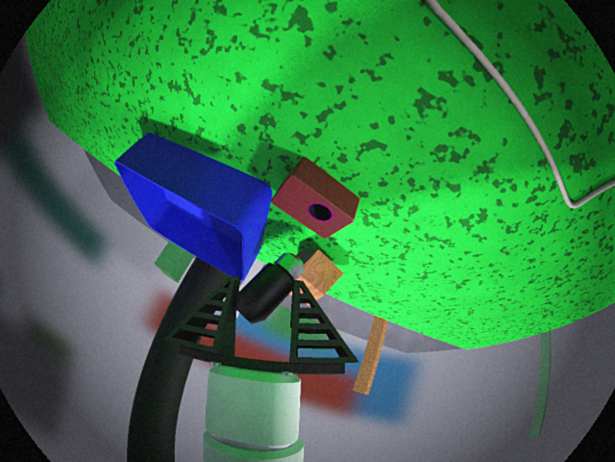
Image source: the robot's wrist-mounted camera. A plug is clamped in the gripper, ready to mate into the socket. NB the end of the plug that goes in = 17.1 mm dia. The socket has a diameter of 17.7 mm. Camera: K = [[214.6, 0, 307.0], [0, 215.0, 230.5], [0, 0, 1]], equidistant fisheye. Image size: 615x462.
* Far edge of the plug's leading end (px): [294, 263]
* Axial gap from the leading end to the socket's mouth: 42.9 mm
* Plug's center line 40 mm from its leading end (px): [250, 307]
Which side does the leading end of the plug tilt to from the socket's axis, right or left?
Right
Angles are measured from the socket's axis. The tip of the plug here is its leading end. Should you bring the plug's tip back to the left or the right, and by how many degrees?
The left, 18.3°
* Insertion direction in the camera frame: [0.34, -0.76, 0.55]
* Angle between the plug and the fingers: 36.7 degrees
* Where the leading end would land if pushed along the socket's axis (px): [317, 210]
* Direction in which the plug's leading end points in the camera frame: [0.62, -0.62, 0.48]
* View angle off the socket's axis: 50.7 degrees
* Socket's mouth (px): [319, 212]
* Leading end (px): [295, 259]
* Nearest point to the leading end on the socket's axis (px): [298, 261]
